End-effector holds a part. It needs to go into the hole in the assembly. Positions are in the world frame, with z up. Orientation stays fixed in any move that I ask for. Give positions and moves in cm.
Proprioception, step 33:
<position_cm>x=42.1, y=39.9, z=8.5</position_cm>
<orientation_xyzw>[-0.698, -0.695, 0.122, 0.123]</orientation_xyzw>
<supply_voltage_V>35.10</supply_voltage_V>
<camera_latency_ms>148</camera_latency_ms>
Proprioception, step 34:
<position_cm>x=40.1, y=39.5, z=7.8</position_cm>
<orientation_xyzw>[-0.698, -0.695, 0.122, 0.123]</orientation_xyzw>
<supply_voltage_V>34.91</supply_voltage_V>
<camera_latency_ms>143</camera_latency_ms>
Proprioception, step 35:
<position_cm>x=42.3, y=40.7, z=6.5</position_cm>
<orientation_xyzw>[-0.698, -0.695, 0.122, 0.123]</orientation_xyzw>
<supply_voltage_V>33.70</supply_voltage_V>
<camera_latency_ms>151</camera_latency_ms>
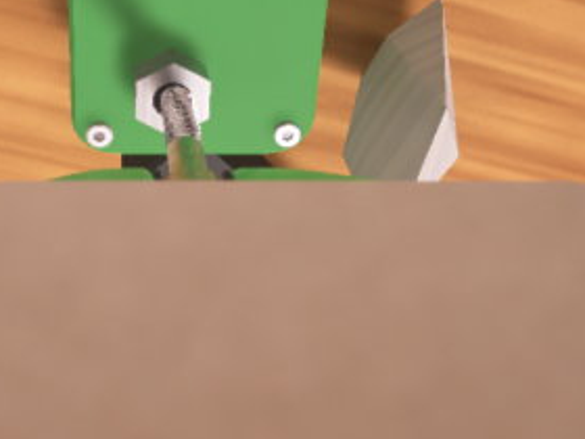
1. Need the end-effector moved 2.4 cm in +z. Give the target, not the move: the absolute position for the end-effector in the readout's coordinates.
x=42.3, y=40.7, z=8.9
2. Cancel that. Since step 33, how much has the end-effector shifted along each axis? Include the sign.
x=0.2, y=0.8, z=-2.0
